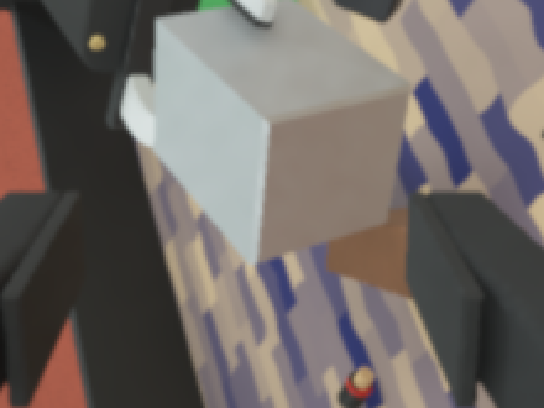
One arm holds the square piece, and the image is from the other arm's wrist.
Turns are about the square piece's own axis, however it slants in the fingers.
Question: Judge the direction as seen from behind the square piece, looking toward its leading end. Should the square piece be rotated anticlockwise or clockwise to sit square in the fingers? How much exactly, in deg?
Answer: anticlockwise, 11°

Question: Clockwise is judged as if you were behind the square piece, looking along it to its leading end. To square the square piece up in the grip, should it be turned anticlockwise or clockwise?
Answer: anticlockwise

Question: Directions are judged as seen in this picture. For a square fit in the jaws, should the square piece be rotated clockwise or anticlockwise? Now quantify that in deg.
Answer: clockwise, 11°

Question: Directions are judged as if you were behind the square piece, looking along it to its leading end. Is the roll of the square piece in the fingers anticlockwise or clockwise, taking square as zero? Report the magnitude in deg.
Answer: clockwise, 11°
